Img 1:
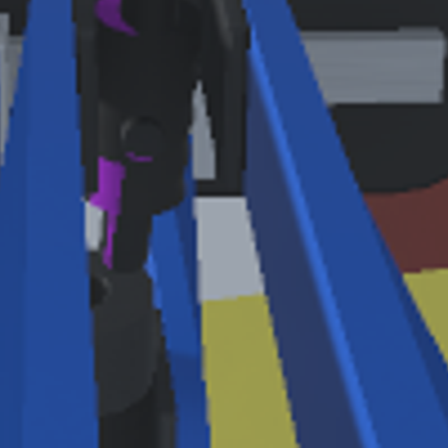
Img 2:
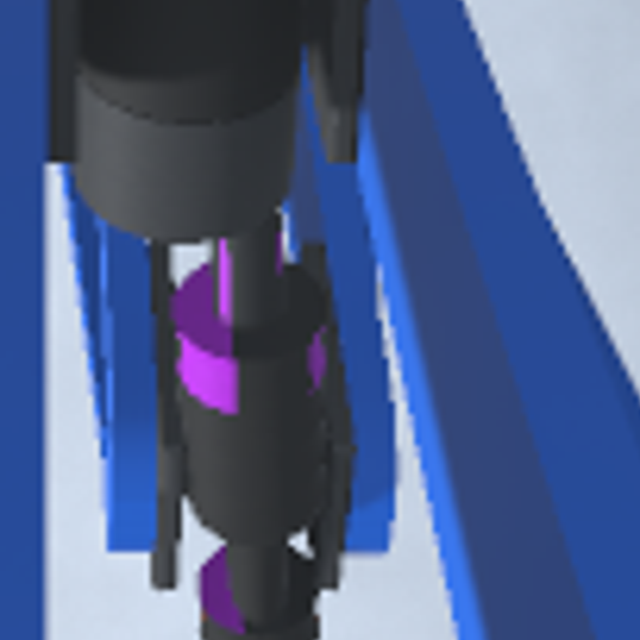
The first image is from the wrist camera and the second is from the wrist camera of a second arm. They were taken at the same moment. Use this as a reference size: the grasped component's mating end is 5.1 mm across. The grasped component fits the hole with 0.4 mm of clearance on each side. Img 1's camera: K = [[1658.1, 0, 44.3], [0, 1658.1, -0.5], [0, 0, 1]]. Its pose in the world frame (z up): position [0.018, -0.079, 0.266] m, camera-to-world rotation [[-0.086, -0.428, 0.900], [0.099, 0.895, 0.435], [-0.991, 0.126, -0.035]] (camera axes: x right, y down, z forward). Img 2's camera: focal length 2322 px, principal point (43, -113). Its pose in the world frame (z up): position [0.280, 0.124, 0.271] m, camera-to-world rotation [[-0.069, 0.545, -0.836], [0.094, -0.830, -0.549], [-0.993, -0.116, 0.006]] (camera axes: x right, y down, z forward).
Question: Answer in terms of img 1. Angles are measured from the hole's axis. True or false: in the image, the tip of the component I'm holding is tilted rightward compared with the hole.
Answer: False

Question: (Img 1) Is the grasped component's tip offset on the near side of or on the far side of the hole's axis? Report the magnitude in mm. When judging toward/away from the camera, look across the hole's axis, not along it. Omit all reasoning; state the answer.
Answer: Far side, 2 mm

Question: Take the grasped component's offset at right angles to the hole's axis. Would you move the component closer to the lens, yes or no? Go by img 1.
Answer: Yes
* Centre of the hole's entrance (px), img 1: (80, 289)
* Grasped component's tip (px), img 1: (122, 262)
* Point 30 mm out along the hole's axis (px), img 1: (81, 23)
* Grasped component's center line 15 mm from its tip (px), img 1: (136, 134)
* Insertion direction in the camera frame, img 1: [0.01, 0.90, 0.43]
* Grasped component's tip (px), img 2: (245, 208)
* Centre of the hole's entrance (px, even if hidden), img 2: (182, 169)
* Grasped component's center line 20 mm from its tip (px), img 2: (252, 415)
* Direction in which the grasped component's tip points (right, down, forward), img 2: [-0.07, -0.84, -0.54]
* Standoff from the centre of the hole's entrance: 2 mm
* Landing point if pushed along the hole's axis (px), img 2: (247, 187)
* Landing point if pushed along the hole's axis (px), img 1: (122, 278)
